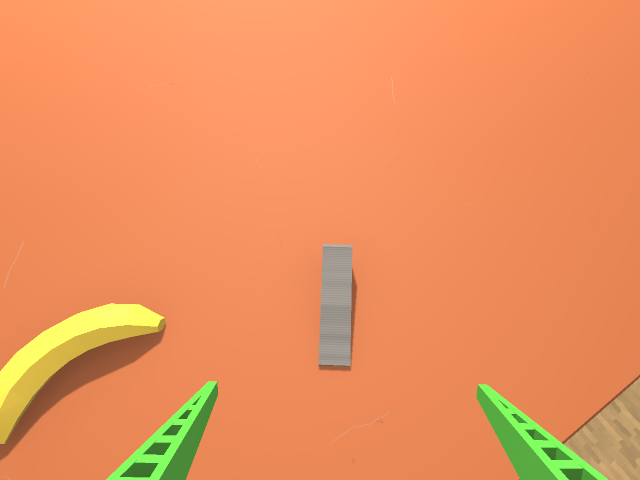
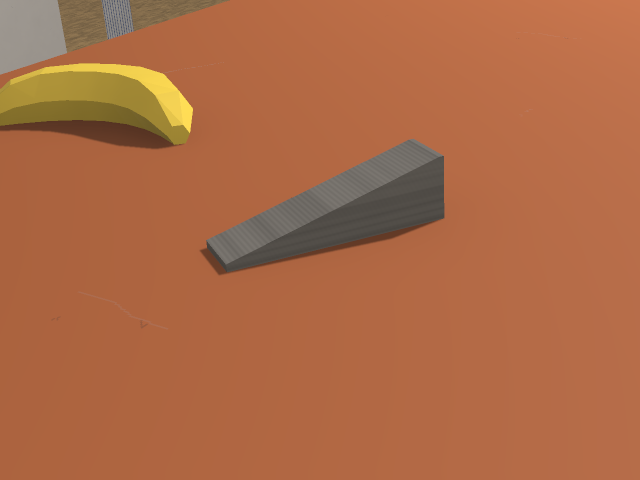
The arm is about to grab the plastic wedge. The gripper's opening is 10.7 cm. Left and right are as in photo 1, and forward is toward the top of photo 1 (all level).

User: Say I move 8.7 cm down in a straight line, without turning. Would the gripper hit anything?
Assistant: No.
